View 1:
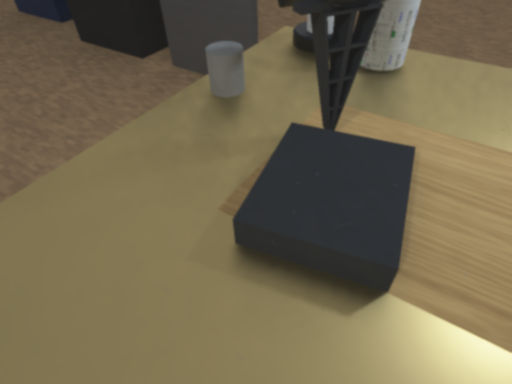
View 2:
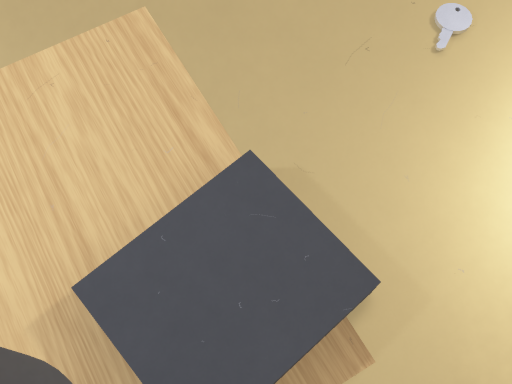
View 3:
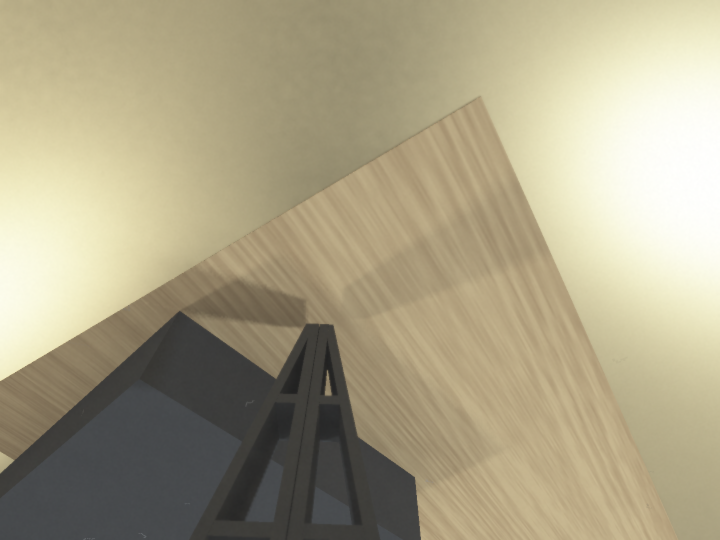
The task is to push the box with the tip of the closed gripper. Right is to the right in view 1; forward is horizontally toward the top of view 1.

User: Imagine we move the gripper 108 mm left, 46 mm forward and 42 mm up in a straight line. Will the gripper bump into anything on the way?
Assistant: No.
